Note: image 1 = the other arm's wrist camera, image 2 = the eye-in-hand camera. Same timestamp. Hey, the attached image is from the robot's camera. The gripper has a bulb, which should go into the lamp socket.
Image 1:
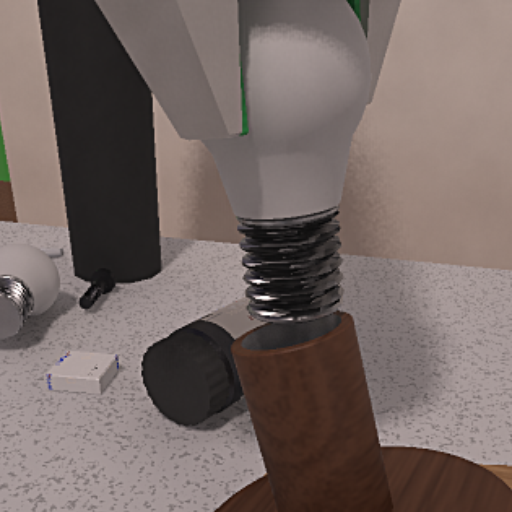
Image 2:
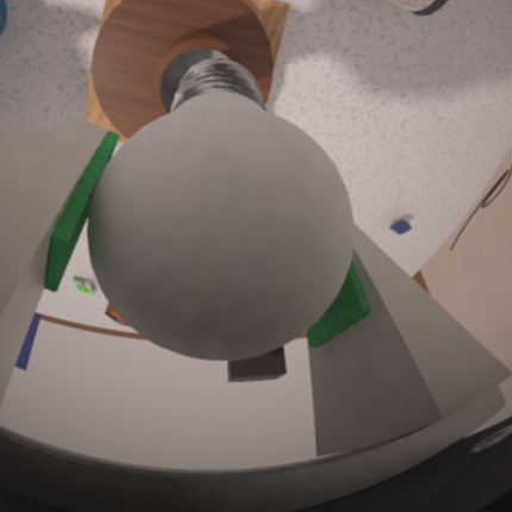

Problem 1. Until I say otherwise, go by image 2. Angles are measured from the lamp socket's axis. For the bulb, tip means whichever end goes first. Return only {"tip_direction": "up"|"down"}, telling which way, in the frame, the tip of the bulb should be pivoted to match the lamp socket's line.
{"tip_direction": "down"}
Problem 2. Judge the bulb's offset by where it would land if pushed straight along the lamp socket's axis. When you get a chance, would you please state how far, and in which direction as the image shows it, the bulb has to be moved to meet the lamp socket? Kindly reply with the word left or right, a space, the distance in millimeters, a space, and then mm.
left 5 mm
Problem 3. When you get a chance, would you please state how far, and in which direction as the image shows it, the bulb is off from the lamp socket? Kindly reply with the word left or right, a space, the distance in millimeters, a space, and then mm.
right 5 mm
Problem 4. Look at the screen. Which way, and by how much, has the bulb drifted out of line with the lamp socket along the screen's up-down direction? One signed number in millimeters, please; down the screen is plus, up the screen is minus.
+1 mm
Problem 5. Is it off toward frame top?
No
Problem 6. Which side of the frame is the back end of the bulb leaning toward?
Left
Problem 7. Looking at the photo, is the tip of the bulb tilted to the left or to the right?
To the right.
